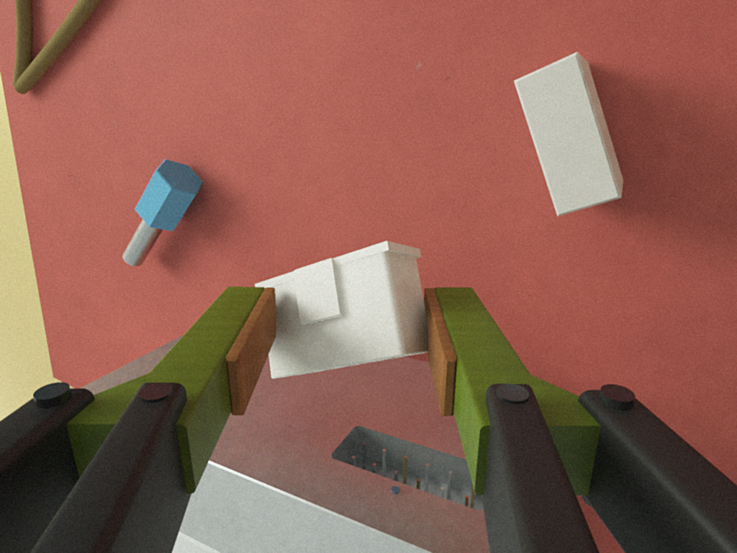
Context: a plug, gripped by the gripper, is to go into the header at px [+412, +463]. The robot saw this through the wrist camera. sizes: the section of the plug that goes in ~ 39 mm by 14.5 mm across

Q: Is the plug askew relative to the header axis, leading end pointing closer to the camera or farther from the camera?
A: closer
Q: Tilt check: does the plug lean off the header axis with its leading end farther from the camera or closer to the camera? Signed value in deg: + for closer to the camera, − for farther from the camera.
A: 30
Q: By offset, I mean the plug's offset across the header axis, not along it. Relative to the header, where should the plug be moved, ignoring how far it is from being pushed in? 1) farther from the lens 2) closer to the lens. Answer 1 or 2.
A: 2
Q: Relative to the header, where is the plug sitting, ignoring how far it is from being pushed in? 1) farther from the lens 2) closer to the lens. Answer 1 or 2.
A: 1
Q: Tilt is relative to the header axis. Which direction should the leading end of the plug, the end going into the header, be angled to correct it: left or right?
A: left
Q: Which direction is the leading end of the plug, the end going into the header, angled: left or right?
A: right
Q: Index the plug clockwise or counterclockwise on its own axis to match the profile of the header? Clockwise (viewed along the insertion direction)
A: counterclockwise
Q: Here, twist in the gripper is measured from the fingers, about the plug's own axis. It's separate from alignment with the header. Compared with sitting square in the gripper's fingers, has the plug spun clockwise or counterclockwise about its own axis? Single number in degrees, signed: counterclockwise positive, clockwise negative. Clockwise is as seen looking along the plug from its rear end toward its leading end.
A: -34
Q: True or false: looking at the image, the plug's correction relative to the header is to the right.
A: True
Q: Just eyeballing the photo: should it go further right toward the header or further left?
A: It should go further right.
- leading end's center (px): (349,365)
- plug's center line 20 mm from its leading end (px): (336,284)
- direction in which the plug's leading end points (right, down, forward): [0.16, 0.97, -0.19]
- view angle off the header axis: 50°
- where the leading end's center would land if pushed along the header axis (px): (350,453)
